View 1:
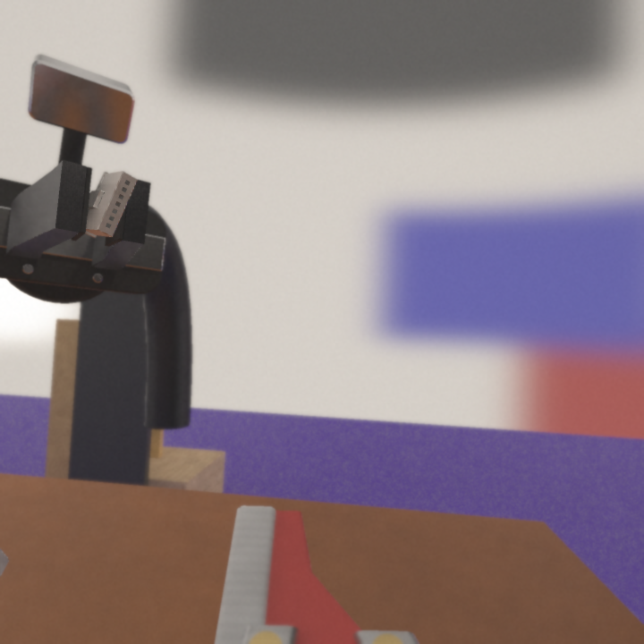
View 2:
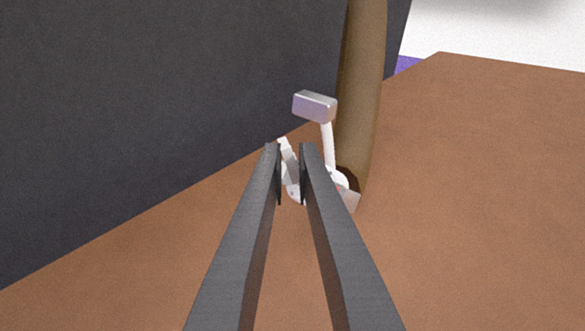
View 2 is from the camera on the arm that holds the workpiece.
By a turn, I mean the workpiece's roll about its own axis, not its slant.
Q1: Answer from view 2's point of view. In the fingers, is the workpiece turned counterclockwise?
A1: yes
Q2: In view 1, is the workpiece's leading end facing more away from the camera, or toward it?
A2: toward
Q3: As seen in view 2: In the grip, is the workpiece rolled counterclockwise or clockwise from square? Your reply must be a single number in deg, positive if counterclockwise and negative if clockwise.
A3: 15.6
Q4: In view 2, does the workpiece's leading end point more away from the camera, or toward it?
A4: away
